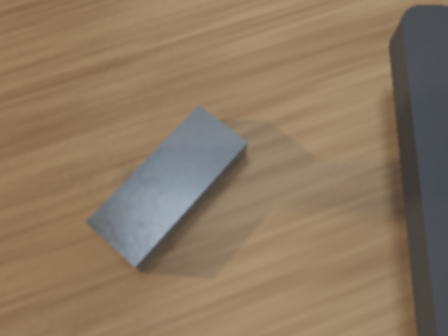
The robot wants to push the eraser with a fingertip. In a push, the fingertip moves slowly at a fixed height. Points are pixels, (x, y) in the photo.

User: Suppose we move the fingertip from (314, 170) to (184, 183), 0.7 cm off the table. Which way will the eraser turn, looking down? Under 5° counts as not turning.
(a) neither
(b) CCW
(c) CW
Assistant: b
